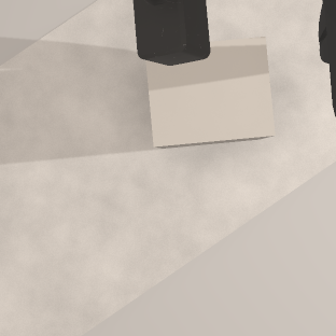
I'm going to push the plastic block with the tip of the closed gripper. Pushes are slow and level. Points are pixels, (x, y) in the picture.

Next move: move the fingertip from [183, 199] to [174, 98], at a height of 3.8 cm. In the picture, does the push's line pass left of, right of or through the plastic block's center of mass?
Left of it

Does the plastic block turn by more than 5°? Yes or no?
Yes
